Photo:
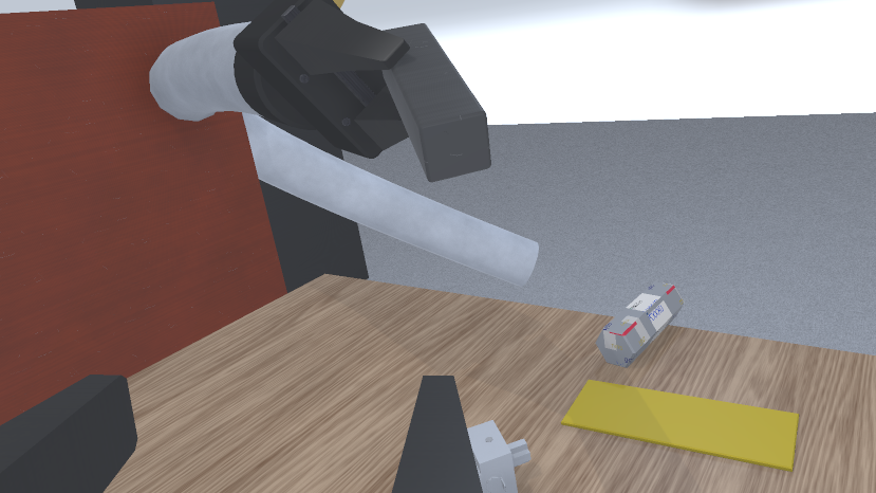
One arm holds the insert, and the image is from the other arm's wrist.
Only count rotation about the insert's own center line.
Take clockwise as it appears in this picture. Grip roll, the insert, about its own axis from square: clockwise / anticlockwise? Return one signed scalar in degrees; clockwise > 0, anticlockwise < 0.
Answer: 28.4
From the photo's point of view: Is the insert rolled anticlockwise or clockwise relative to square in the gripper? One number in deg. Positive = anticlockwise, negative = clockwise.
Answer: -28.4
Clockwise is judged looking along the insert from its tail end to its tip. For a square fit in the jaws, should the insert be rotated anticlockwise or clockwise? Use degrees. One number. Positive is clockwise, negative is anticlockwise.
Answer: 28.4
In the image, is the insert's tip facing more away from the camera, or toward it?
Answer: Toward
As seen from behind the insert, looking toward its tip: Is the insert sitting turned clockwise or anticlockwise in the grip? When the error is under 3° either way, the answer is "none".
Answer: Anticlockwise
